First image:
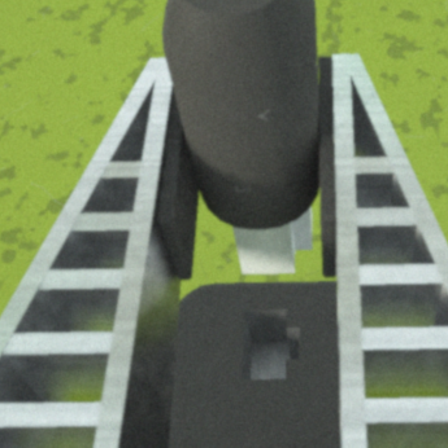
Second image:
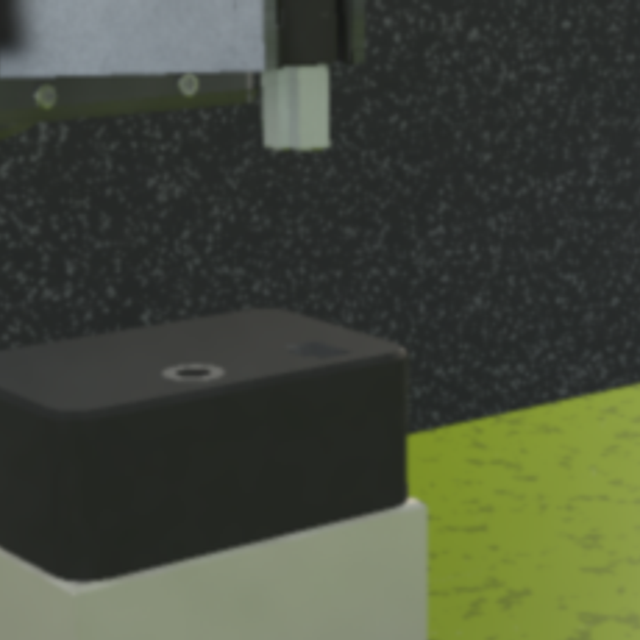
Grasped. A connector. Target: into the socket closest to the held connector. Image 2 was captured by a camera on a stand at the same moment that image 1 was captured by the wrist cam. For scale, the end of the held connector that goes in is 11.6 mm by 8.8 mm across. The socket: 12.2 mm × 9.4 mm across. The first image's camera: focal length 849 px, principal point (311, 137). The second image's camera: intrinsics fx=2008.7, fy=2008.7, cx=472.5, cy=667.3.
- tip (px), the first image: (269, 234)
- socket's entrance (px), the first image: (264, 343)
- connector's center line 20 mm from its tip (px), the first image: (257, 146)
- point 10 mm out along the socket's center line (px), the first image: (259, 319)
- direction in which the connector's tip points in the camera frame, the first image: [0.03, 0.58, 0.81]
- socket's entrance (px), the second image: (319, 349)
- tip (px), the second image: (296, 145)
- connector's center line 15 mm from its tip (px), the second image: (294, 62)
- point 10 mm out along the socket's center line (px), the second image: (317, 298)
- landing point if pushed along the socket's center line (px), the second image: (301, 351)
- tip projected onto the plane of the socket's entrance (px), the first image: (285, 347)
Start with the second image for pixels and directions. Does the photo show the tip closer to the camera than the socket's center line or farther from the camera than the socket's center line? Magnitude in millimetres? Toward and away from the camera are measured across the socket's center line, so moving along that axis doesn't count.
1.5 mm closer
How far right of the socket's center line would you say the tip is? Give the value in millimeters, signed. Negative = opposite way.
-3.4
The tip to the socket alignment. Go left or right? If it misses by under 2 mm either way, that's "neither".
right
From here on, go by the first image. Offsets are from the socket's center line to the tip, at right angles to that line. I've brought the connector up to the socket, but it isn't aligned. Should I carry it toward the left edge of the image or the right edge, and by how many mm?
The left edge, 3.4 mm
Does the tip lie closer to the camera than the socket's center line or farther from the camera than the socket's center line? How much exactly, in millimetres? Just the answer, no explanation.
1.4 mm closer
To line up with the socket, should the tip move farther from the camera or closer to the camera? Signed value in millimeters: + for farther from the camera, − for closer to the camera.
1.4
